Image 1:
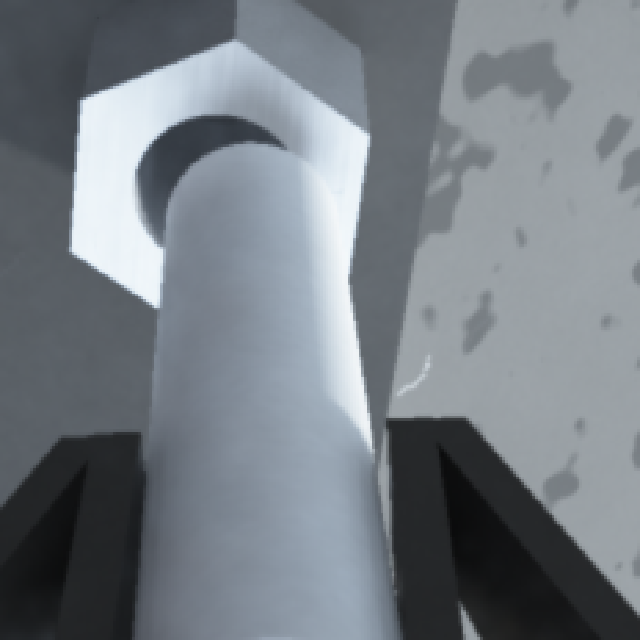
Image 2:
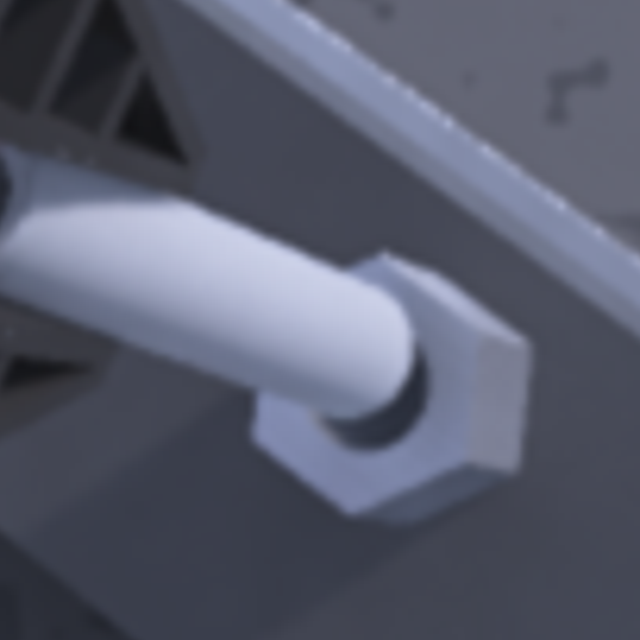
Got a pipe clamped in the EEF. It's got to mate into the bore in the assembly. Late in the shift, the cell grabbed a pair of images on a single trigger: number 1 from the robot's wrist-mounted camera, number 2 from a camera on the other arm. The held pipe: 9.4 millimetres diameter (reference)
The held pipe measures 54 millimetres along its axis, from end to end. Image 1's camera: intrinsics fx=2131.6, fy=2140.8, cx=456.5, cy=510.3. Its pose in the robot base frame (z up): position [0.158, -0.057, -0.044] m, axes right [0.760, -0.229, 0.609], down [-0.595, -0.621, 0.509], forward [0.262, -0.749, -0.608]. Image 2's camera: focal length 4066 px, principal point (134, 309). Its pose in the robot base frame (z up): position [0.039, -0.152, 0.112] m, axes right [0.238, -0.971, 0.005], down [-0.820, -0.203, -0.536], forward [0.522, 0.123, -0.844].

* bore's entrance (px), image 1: (218, 194)
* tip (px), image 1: (252, 227)
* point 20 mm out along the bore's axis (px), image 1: (209, 368)
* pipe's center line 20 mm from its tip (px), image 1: (257, 365)
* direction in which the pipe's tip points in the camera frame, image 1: [-0.10, -0.44, 0.89]
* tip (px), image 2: (349, 351)
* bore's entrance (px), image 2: (365, 385)
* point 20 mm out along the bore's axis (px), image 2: (270, 360)
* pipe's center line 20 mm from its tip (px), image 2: (223, 299)
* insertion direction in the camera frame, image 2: [0.37, 0.10, 0.92]
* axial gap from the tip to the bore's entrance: 5 mm
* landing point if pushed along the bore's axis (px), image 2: (373, 357)
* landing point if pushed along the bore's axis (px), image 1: (253, 186)

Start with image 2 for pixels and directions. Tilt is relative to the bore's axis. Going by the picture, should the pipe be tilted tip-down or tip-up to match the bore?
tip-up

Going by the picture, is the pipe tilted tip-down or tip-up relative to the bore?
tip-down

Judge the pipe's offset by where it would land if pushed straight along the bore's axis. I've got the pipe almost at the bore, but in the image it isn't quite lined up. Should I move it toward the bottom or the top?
bottom

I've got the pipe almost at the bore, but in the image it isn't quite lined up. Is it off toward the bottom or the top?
top

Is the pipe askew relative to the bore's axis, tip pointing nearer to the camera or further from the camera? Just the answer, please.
nearer

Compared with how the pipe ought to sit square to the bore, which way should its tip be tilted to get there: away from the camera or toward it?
Away from the camera

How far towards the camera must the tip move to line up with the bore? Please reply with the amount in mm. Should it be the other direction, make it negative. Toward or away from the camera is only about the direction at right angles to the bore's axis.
0

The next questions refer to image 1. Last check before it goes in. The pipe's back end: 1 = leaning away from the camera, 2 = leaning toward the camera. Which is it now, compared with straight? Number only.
2

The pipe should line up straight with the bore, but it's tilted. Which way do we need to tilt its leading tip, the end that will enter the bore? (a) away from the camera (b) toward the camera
b
